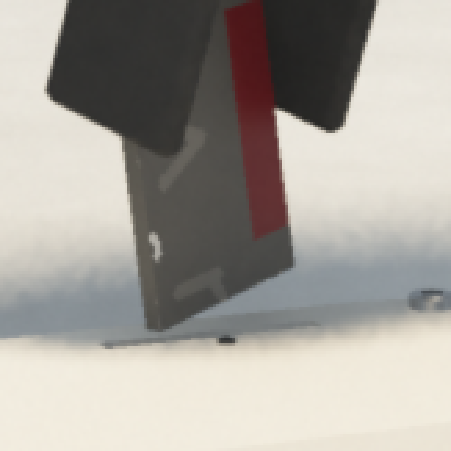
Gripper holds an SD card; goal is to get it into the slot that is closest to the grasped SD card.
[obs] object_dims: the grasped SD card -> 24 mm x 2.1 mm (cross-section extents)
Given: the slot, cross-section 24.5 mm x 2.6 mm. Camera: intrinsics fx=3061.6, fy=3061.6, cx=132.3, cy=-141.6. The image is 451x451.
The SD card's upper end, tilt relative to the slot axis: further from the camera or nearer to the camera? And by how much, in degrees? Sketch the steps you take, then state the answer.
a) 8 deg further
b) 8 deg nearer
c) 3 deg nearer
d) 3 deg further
Bottom at [222, 298]
20 mm back along its center line: [199, 117]
If it were straight, that would be at [220, 113]
The difference has a component of 1.6 px nearer to the camera
At about 1.52 px/mm, that's 1.6 / 1.52 = 1.1 mm
Its upper end leans asin(1.1 / 20) = 3° that way, so its bottom points further from the camera
Answer: c
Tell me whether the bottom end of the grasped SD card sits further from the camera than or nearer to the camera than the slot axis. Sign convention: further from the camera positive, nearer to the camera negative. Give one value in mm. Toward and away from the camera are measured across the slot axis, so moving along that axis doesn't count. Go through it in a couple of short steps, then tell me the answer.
Bottom at [222, 298], slot at [211, 334]
Gap along the axis ≈ 2.6 mm
Pushed straight in, it lands at [222, 321]
Its miss has a component of 12.3 px further from the camera
Scale that way ≈ 2.17 px/mm
Offset = 12.3 / 2.17 = 5.7 mm
Answer: 5.7
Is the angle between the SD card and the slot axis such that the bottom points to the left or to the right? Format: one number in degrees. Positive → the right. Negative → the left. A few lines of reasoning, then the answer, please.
Bottom at [222, 298]
20 mm back along its center line: [199, 117]
If it were straight, that would be at [220, 113]
The difference has a component of 21.1 px to the left
At about 9.39 px/mm, that's 21.1 / 9.39 = 2.2 mm
Its upper end leans asin(2.2 / 20) = 6° that way, so its bottom points to the right
Answer: 6
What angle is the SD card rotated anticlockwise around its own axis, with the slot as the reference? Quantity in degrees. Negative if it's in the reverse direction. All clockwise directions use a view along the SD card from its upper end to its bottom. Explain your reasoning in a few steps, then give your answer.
Across its bottom, its midline runs from [214, 297] to [230, 299]
Matched to the slot, that would run from [218, 296] to [226, 300]
So it's rolled about 30° anticlockwise
Answer: 30
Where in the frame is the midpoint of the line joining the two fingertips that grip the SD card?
[195, 116]
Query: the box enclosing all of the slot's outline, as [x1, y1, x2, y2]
[97, 320, 322, 348]
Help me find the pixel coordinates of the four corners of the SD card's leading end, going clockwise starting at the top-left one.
[146, 331], [279, 266], [295, 267], [161, 332]
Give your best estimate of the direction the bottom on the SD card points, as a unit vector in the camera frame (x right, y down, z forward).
[0.13, 0.98, 0.13]
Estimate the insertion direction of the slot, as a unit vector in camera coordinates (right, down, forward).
[0.02, 1.00, 0.08]
